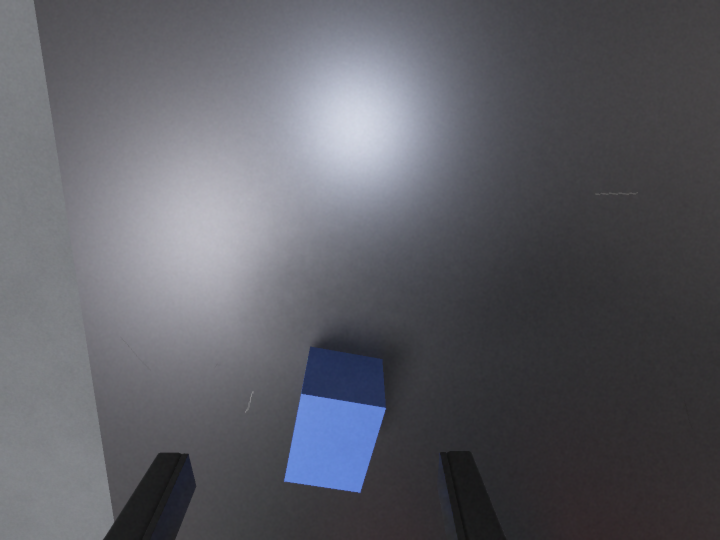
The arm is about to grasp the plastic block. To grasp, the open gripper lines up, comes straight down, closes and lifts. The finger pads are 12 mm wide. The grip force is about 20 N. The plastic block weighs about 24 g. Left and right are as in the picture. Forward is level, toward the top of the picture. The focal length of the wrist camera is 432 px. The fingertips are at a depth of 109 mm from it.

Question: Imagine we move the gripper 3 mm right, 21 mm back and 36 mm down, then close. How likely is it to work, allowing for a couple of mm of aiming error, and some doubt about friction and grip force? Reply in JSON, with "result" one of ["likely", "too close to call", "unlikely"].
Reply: {"result": "likely"}

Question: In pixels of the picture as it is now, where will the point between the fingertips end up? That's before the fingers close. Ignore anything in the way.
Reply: [337, 427]

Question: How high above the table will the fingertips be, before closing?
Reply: 17 mm

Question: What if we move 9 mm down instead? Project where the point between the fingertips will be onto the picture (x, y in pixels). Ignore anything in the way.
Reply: [318, 438]

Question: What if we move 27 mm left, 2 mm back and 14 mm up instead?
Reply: [191, 526]
